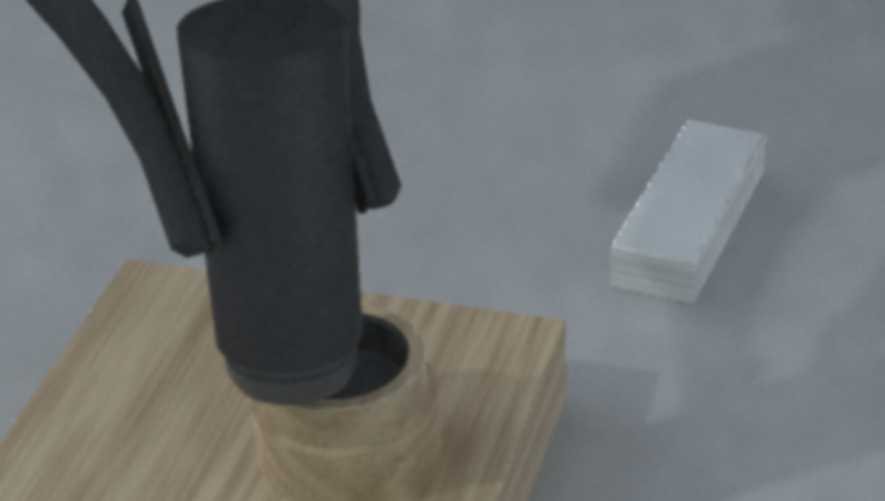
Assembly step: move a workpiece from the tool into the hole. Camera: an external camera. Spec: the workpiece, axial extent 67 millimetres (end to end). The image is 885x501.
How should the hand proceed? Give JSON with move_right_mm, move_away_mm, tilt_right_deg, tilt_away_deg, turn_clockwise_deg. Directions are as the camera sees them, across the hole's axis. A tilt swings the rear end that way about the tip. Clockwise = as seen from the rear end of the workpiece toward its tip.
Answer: {"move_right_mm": 9.0, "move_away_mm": 8.2, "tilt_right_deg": -2, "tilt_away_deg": -6, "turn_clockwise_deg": 0}
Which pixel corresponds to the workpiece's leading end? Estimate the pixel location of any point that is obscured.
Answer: (292, 373)
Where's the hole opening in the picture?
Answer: (340, 354)
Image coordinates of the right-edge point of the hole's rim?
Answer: (404, 346)
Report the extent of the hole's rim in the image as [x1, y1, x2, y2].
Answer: [274, 314, 404, 396]
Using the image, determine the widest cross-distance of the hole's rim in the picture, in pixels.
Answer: 131 px
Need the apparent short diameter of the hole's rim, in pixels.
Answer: 82 px
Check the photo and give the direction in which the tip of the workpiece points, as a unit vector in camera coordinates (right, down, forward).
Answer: [-0.01, 0.83, 0.56]
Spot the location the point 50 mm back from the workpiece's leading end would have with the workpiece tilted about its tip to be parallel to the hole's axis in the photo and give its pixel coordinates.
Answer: (260, 140)
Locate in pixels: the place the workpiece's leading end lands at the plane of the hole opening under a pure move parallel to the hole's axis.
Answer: (295, 388)
